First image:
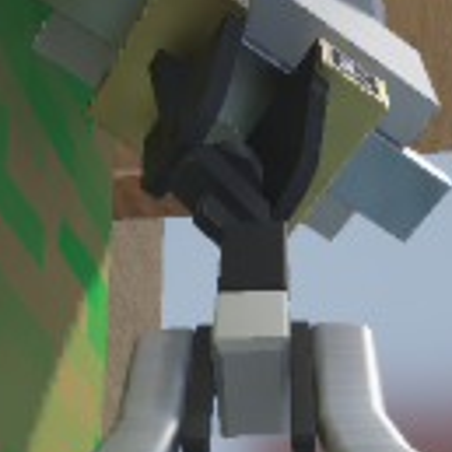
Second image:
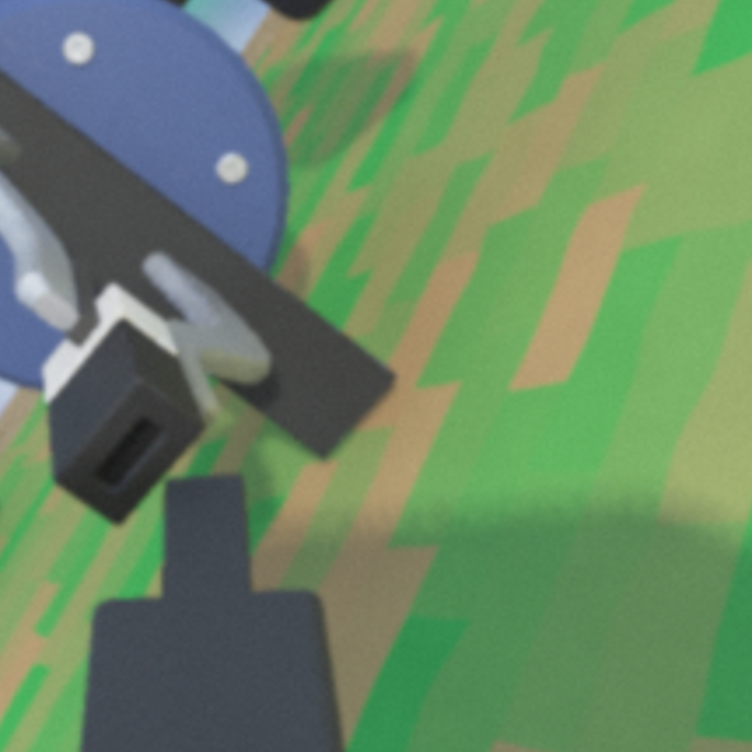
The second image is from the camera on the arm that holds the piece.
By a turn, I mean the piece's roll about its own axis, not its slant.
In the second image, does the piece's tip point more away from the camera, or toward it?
Away
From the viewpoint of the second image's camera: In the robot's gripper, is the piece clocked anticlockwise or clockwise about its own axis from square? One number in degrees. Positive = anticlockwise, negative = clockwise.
11
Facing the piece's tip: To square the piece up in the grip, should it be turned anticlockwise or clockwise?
Anticlockwise
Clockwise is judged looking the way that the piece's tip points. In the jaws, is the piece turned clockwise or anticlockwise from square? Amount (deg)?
11 degrees anticlockwise
